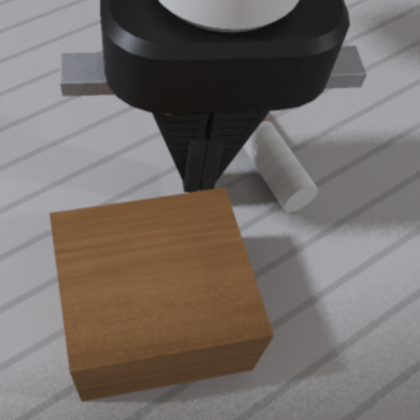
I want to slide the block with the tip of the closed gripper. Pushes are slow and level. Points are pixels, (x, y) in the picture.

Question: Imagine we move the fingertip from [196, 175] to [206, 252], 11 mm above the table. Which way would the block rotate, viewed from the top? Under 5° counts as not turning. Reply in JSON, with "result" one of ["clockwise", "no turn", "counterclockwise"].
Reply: {"result": "clockwise"}
